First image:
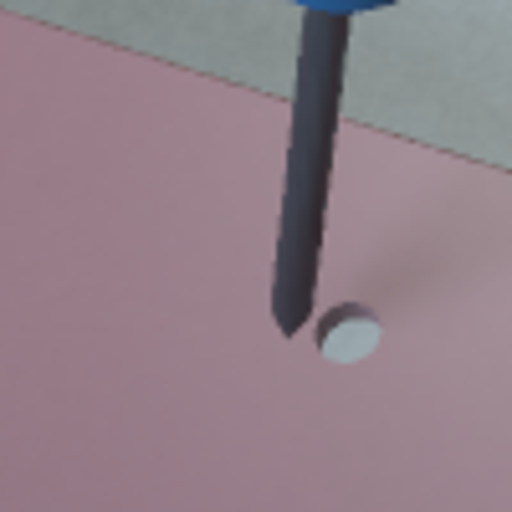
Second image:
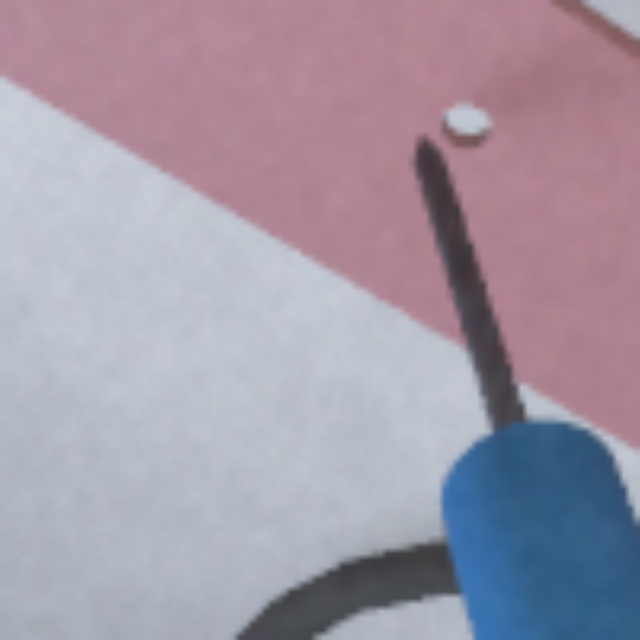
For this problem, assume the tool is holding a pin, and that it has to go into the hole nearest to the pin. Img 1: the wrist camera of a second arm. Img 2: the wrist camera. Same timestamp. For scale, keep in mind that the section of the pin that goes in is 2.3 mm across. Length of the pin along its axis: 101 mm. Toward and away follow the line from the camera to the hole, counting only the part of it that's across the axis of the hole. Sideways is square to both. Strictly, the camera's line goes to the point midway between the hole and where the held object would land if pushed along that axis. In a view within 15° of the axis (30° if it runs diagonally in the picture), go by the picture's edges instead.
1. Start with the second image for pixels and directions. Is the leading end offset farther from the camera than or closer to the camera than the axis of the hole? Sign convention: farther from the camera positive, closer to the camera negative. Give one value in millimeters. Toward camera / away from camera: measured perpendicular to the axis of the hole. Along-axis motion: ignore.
1

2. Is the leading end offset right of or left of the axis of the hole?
left

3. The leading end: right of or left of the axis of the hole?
left

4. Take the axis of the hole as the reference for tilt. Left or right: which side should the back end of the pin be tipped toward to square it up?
Left

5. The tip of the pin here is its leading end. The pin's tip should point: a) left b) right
b
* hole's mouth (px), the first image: [347, 332]
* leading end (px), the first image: [288, 336]
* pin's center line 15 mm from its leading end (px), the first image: [305, 196]
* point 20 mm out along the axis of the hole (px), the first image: [270, 161]
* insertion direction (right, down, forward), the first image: [0.06, 0.46, 0.89]
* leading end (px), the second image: [421, 136]
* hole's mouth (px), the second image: [466, 127]
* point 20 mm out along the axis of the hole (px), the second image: [436, 286]
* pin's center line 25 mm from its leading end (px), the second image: [483, 338]
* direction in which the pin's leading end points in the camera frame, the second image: [-0.23, -0.57, 0.79]
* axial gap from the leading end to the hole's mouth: 1 mm
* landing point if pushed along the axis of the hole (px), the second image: [423, 126]
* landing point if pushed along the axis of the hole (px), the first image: [293, 347]

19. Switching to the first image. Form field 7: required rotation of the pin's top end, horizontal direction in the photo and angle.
Left, 15.0°

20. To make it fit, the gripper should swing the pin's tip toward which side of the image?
Right
